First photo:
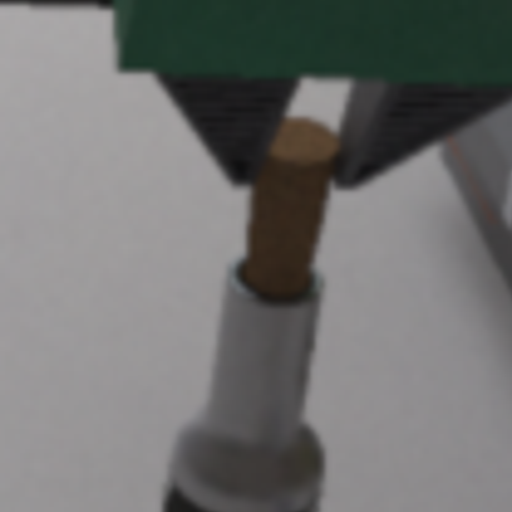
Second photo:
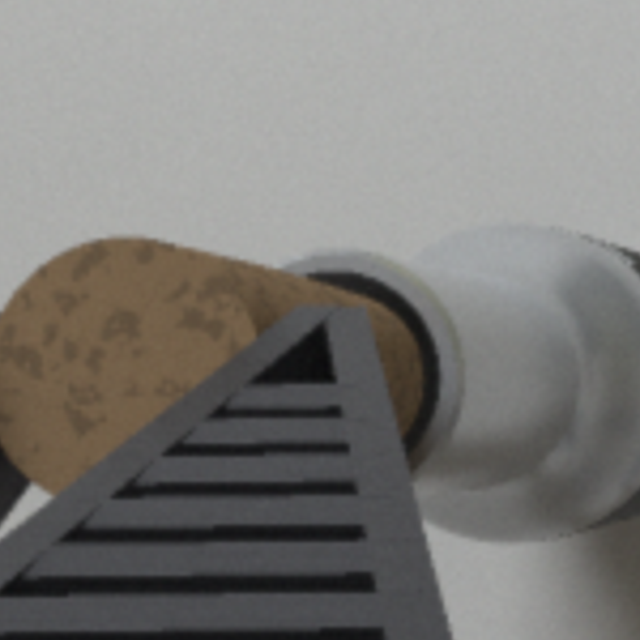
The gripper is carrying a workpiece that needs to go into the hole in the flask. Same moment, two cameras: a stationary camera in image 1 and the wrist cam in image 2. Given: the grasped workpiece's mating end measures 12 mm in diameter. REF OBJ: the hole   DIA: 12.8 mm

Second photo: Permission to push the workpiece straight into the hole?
Yes. It's lined up and straight, so push it straight in.
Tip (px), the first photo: (277, 276)
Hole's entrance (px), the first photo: (275, 276)
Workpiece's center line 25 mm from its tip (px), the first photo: (296, 144)
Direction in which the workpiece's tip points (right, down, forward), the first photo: [-0.09, 0.80, 0.60]
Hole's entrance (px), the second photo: (332, 378)
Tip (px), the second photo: (336, 380)
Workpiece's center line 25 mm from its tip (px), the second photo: (133, 375)
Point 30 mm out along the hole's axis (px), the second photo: (73, 373)
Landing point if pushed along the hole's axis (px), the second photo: (337, 380)
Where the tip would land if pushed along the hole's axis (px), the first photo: (276, 276)
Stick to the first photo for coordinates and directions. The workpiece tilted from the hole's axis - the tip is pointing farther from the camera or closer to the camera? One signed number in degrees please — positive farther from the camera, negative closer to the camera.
0
